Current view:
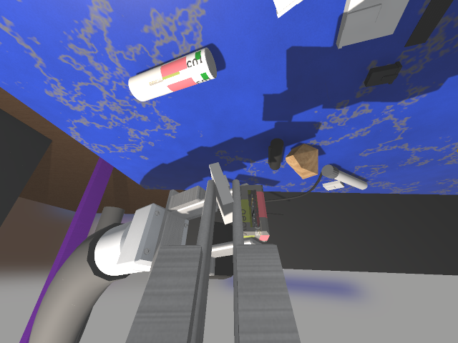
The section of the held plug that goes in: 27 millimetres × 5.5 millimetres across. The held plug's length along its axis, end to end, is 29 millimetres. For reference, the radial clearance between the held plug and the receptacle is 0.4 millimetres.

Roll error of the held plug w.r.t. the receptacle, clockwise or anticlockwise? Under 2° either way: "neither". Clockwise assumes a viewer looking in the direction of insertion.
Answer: anticlockwise
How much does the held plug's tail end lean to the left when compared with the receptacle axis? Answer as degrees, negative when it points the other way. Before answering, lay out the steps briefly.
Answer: Leading end at [222, 205]
20 mm back along its center line: [221, 190]
If it were straight, that would be at [220, 190]
The difference has a component of 0.7 px to the right
At about 1.67 px/mm, that's 0.7 / 1.67 = 0.4 mm
Its tail end leans asin(0.4 / 20) = 1° that way, so its leading end points to the left
Answer: -1
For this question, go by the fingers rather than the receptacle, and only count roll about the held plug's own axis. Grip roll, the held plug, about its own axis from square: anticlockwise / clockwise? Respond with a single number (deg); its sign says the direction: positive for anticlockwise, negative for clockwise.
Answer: 19
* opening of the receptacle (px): [253, 207]
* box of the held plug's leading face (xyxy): [213, 188, 232, 224]
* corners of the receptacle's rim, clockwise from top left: [247, 189], [256, 189], [260, 226], [250, 227]
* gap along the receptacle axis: 0.3 mm
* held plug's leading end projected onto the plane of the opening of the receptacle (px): [222, 205]
